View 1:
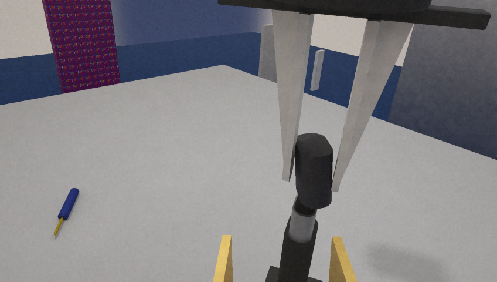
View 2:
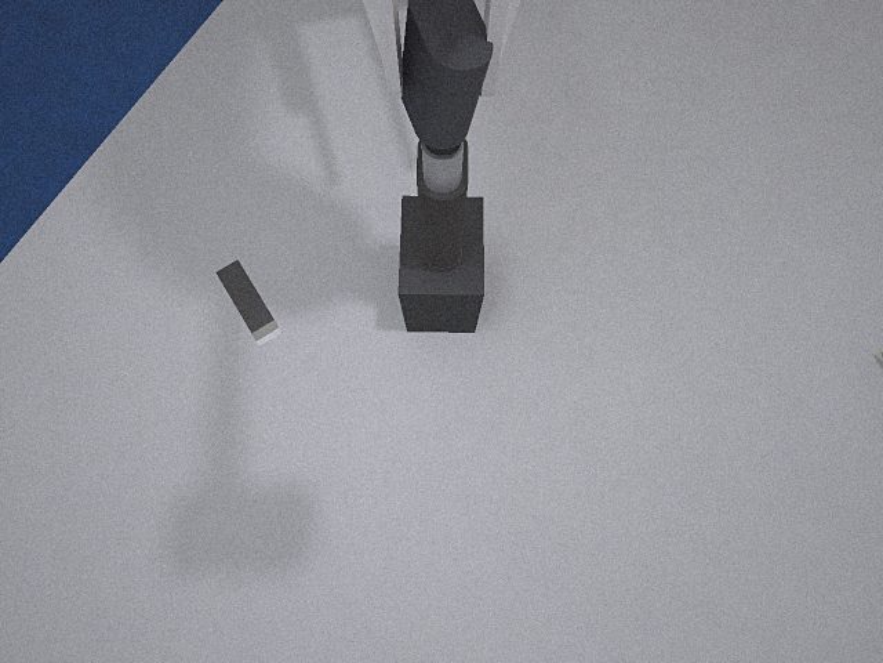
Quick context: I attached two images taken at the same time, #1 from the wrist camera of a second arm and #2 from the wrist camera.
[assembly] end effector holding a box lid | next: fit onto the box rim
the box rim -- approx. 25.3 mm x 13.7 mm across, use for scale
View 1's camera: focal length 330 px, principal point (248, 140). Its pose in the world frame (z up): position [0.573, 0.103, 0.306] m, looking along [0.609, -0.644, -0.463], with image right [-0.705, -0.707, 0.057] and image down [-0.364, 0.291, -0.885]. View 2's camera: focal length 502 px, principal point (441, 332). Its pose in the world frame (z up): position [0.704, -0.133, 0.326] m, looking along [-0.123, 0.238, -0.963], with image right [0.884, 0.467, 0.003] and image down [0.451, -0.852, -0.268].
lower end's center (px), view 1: (313, 193)
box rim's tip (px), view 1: (306, 202)
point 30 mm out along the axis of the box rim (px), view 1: (313, 159)
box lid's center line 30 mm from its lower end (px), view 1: (312, 147)
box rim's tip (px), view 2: (442, 126)
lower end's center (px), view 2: (433, 109)
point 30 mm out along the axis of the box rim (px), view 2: (443, 52)
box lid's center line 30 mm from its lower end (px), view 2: (449, 28)
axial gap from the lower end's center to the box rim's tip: 7.6 mm
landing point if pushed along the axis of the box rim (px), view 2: (434, 125)
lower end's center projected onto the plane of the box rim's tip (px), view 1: (311, 204)

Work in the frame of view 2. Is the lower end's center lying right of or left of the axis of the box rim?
left

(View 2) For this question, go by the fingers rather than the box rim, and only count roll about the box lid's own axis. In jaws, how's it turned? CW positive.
-21°

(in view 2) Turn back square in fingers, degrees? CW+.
+21°

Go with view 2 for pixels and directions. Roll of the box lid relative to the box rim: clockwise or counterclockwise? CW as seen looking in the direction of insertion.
counterclockwise

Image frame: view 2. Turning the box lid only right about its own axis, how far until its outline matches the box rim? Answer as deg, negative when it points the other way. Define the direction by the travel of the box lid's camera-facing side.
-22

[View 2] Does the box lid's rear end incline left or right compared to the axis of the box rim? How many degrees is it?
right, 9°

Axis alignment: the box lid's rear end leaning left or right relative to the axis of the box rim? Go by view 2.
right

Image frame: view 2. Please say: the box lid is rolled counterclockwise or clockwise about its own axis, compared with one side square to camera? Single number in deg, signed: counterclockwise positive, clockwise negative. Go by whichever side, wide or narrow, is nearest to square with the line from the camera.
+30
